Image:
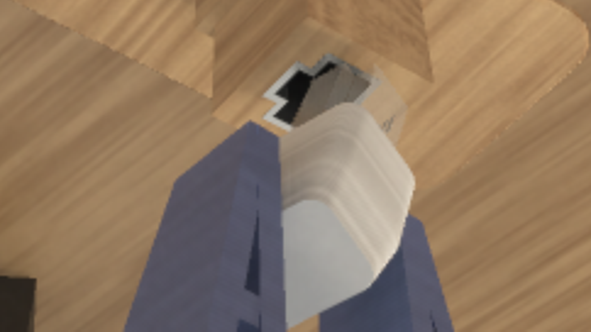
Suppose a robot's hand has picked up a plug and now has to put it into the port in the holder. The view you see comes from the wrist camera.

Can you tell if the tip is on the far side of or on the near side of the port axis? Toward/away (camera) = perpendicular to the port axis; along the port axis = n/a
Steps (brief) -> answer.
Tip at [355, 106], port at [322, 100]
Gap along the axis ≈ 2.8 mm
Pushed straight in, it lands at [353, 89]
Its miss has a component of 8.1 px to the near side
Scale that way ≈ 5.72 px/mm
Offset = 8.1 / 5.72 = 1.4 mm
Answer: Near side

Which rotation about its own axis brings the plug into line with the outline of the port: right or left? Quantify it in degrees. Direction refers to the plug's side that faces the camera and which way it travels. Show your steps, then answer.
Across its tip, its midline runs from [334, 77] to [375, 135]
Matched to the port, that would run from [327, 82] to [382, 130]
So it's rolled about 15° right
Answer: 15 deg left

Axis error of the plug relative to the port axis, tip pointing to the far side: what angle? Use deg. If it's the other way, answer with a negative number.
+19

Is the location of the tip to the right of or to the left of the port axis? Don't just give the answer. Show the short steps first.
Tip at [355, 106], port at [322, 100]
Gap along the axis ≈ 2.8 mm
Pushed straight in, it lands at [353, 89]
Its miss has a component of 31.9 px right
Scale that way ≈ 7.99 px/mm
Offset = 31.9 / 7.99 = 4.0 mm
Answer: Right
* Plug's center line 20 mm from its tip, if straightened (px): [367, 245]
